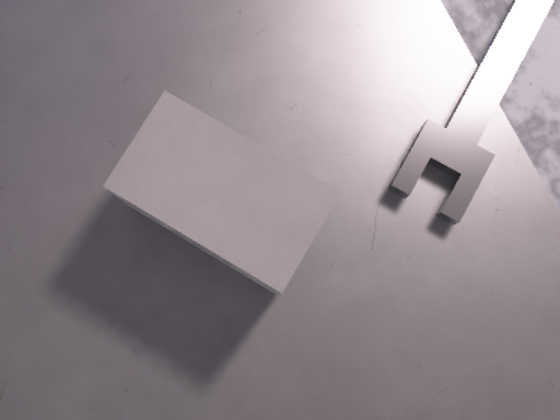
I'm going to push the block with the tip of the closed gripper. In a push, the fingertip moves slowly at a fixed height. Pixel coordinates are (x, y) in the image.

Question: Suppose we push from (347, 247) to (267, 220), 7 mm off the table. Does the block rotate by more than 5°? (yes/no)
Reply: no
